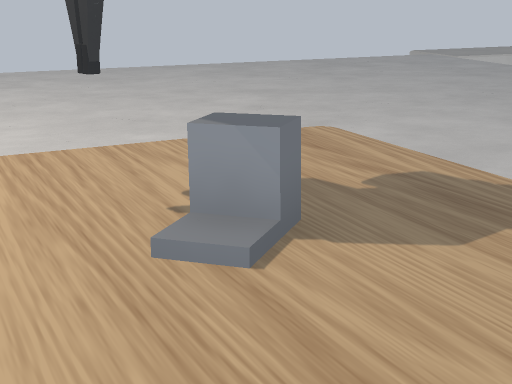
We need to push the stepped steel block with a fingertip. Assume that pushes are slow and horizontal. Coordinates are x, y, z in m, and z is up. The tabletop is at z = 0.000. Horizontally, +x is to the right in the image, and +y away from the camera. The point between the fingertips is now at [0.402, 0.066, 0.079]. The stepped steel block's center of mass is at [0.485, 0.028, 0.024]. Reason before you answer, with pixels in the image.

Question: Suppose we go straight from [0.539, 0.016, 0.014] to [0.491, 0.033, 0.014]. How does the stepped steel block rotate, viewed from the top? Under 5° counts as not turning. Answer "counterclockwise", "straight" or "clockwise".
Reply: Center of mass: [241, 183]
Path: [346, 207] to [252, 200]
Looking along the push, its line passes 0.007 m right of the center of mass.
Pushing on the right turns it counterclockwise.
Answer: counterclockwise
